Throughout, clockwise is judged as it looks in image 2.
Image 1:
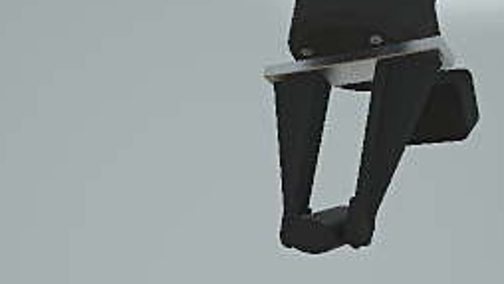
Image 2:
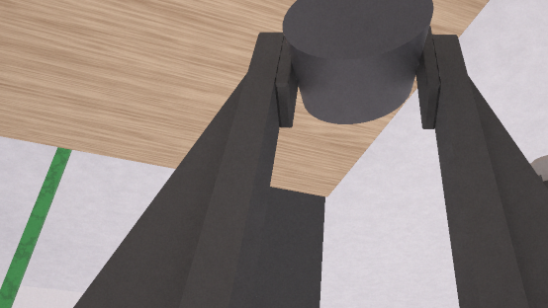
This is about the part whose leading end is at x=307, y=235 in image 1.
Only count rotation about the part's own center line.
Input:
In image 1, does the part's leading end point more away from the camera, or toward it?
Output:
toward
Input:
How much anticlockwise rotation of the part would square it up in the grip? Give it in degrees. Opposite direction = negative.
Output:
-13
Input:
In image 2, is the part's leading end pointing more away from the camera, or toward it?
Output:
away
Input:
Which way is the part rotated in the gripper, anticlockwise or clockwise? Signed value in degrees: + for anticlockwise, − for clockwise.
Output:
13
